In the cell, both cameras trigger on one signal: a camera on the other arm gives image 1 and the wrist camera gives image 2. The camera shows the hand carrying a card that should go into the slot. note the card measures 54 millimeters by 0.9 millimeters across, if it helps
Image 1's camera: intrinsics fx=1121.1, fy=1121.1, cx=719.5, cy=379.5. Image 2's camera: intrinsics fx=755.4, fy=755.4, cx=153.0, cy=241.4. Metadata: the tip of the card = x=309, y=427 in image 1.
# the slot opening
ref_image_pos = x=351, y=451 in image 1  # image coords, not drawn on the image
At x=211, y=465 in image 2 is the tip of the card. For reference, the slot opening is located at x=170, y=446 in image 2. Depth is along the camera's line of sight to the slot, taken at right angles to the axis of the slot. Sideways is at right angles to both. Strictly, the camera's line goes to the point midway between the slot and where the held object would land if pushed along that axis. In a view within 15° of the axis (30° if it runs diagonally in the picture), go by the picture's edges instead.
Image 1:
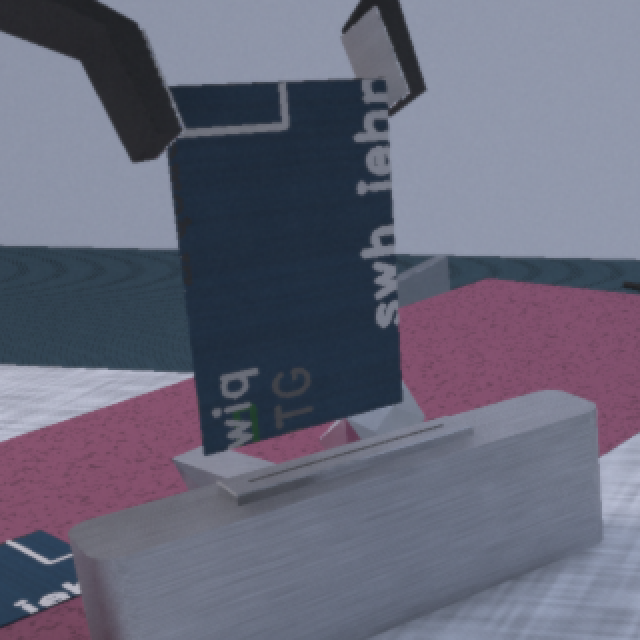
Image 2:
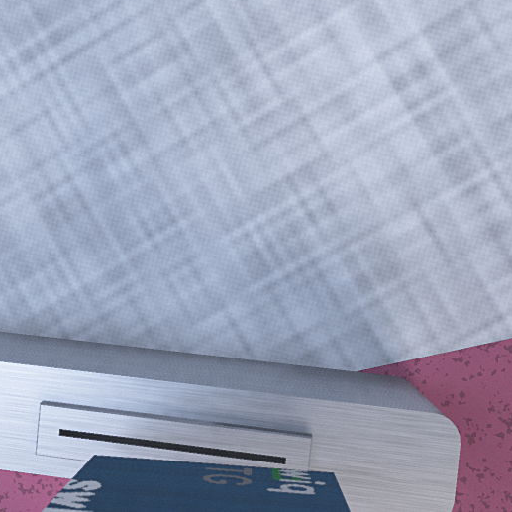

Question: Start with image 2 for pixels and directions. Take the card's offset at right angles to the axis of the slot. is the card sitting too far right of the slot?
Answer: yes
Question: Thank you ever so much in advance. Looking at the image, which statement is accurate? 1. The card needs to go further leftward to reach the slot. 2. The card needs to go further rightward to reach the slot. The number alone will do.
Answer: 1
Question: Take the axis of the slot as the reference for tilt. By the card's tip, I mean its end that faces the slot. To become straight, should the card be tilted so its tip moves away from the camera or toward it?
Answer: It should be tilted so its tip moves toward the camera.
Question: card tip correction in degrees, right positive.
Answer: -2
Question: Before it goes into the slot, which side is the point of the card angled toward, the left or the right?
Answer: It's angled toward the right.
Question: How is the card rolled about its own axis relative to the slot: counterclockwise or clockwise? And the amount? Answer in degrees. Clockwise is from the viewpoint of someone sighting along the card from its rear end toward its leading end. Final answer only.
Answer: counterclockwise, 3°
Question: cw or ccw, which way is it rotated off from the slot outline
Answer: ccw
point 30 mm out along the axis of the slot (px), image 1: x=337, y=342
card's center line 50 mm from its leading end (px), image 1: x=293, y=235
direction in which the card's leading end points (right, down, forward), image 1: [-0.05, 0.94, 0.35]
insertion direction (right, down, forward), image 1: [0.02, 0.95, 0.31]
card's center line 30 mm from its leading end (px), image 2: x=202, y=503
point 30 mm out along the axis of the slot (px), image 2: x=156, y=489
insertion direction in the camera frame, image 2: [0.12, -0.02, 0.99]
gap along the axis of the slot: 9.5 mm
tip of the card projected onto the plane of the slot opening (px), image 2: x=213, y=452
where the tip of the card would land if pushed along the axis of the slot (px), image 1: x=314, y=462
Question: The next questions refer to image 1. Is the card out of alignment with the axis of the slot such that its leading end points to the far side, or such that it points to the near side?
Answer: far side
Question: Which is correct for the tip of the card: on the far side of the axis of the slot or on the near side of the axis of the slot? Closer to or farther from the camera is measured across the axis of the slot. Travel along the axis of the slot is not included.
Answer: near side
